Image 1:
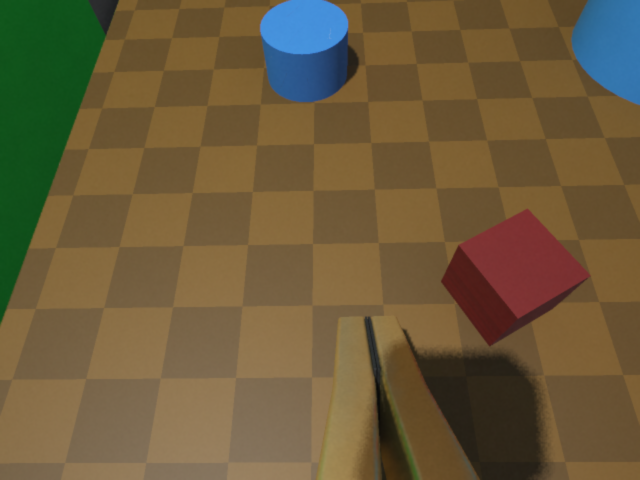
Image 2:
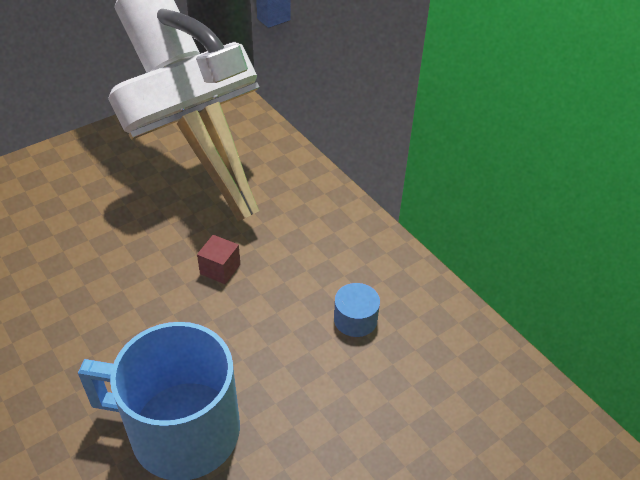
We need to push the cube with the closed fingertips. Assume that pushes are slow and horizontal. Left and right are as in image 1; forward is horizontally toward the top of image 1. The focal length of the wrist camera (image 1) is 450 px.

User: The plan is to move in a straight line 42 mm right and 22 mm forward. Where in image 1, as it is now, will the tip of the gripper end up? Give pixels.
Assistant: (500, 278)

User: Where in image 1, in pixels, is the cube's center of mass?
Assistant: (508, 278)

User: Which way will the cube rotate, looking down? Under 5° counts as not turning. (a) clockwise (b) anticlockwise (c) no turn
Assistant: c

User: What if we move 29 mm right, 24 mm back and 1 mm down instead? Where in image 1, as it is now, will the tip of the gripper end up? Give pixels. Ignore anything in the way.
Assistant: (483, 442)
